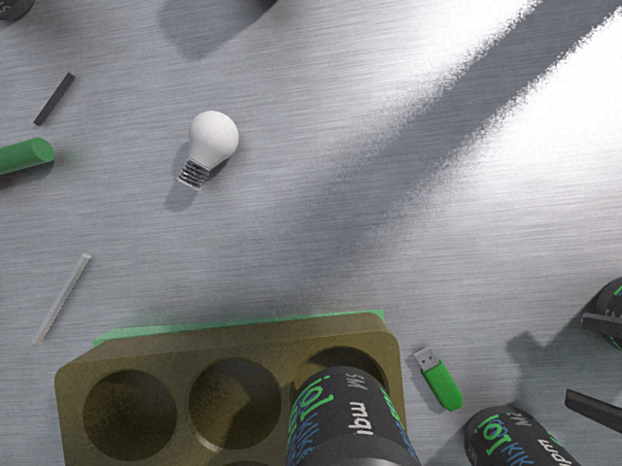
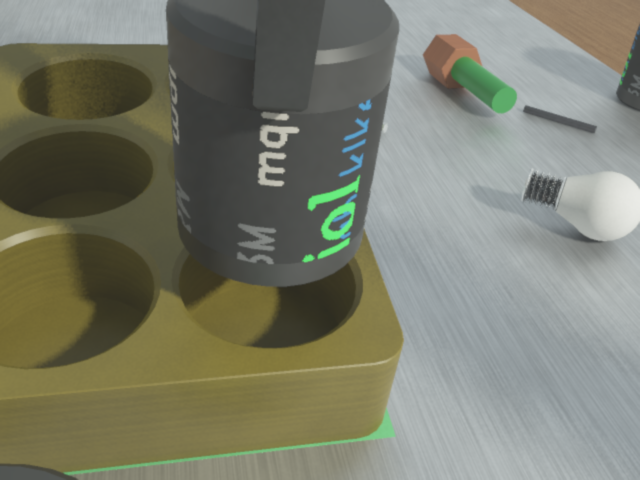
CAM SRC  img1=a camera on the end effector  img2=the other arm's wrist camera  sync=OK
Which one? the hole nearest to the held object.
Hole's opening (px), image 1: [339, 394]
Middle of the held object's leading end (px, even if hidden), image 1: [340, 414]
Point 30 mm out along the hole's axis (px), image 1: [346, 429]
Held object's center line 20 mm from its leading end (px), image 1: [345, 441]
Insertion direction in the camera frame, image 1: [-0.02, -0.03, 1.00]
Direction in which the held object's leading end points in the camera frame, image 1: [-0.02, -0.03, 1.00]
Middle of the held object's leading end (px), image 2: [271, 227]
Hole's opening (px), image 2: [268, 275]
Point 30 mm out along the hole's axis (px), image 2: [273, 197]
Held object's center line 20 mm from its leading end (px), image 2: [274, 170]
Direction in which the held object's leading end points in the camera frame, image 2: [-0.10, 0.76, 0.65]
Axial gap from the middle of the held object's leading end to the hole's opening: 18 mm
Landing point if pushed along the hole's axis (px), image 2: [268, 272]
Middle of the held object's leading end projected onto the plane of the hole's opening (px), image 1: [337, 395]
